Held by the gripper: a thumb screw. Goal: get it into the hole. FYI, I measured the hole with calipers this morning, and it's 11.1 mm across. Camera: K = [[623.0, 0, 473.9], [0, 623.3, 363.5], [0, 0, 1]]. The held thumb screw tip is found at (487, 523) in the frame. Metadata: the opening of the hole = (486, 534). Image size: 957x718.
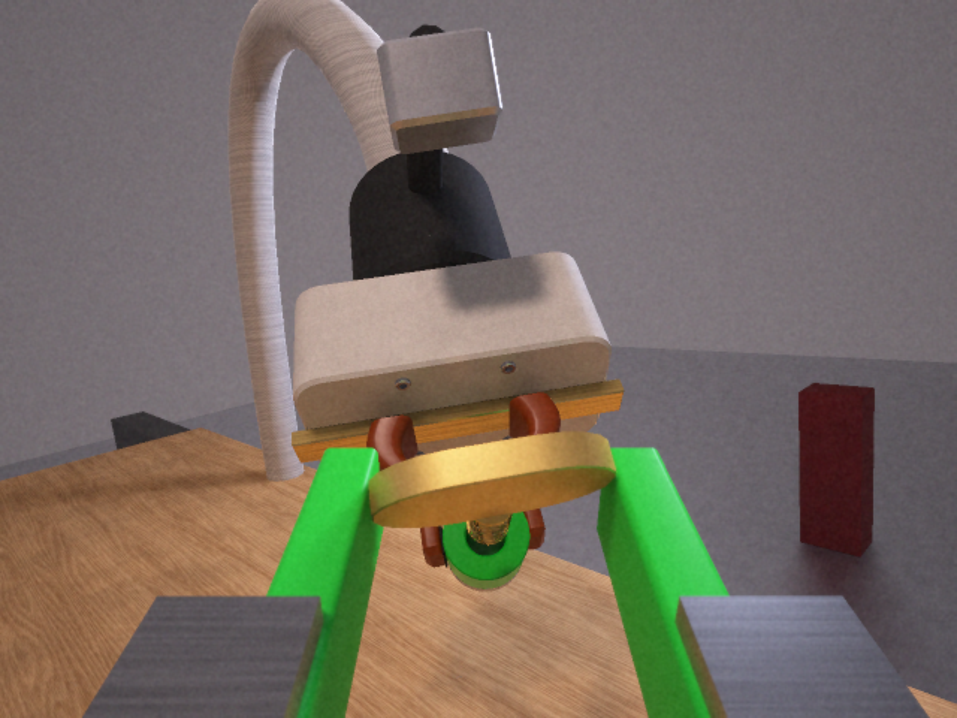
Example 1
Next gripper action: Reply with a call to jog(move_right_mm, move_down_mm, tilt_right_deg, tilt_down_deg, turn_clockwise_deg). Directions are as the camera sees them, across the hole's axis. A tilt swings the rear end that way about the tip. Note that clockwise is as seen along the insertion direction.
jog(0.0, -2.3, 0, -2, 0)
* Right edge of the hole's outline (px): (506, 534)
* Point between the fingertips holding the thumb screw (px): (490, 487)
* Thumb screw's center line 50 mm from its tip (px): (494, 468)
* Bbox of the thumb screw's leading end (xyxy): [467, 503, 508, 544]
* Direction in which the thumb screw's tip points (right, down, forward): [0.00, 0.41, 0.91]
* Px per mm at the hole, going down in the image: 3.8
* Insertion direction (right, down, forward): [0.00, 0.45, 0.90]
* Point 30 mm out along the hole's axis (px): (488, 507)
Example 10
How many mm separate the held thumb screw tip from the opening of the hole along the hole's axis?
Can't tell exactly when looking along the axis: roughly 18 to 36 mm. A look from the side would help.
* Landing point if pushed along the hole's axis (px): (486, 543)
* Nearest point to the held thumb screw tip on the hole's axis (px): (487, 514)
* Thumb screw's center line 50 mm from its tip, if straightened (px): (493, 457)
